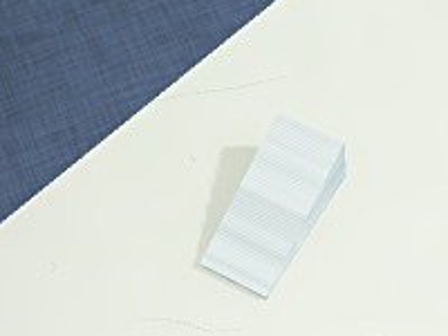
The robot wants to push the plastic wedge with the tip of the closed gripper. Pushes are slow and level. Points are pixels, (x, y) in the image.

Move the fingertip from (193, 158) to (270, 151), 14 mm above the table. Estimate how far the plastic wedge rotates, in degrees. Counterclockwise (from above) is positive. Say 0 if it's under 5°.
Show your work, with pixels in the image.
In the image, it goes mostly right.
The center of mass is at (283, 194). Projected to the push's height, it's at (282, 184).
The push's line passes above the center of mass.
Pushing right, above the center of mass, turns it clockwise.
Answer: -27
